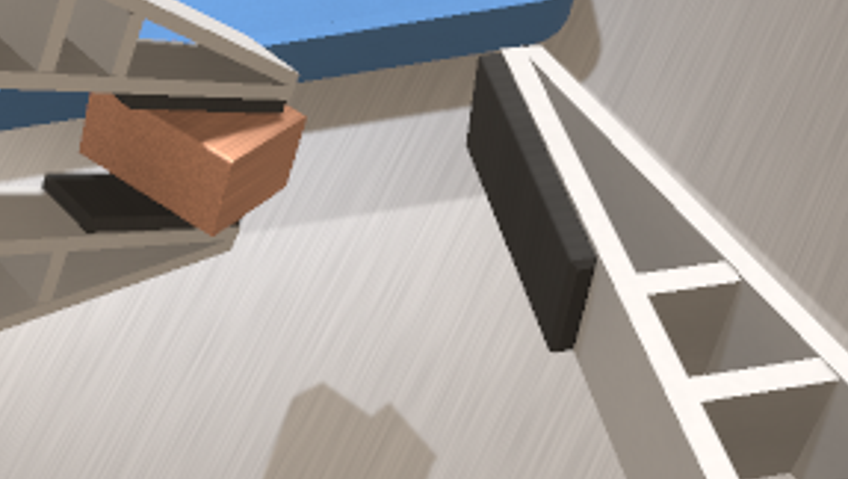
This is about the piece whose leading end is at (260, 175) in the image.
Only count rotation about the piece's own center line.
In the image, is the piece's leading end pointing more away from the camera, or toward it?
toward

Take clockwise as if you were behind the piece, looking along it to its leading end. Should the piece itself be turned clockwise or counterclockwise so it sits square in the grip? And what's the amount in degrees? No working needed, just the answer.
counterclockwise, 13°

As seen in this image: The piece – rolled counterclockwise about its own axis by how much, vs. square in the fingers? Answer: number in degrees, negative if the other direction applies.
13
